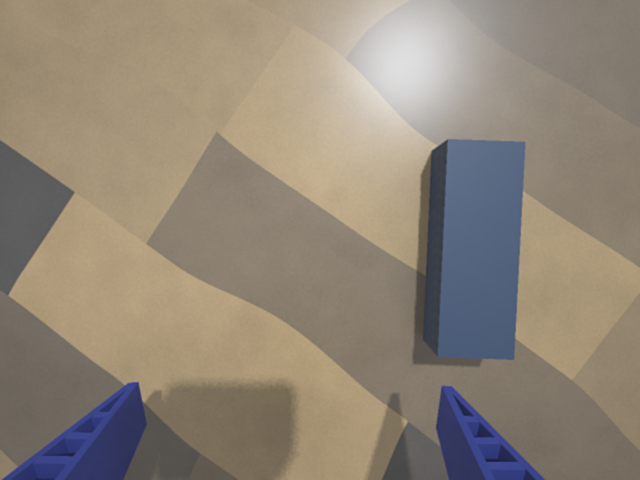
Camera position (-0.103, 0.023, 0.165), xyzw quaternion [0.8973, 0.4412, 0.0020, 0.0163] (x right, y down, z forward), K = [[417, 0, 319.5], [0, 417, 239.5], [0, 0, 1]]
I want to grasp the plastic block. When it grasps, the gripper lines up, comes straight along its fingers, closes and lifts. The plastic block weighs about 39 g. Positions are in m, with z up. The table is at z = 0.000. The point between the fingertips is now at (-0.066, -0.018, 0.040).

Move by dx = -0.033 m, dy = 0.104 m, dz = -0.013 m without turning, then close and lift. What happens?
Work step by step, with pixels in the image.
Open fingertips: (345, 119) and (621, 121)
Their height above the table: 0.027 m
Way in: clear.
Between the pads: nothing. They close 0.002 m short of it.
Answer: The fingers miss it, and close on air.

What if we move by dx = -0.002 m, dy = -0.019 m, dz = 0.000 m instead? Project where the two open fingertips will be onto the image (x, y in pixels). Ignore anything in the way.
(91, 434) and (385, 438)

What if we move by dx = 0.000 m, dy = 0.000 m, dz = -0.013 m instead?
(160, 387) and (427, 390)

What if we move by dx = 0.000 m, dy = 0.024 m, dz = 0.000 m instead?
(204, 356) and (501, 359)
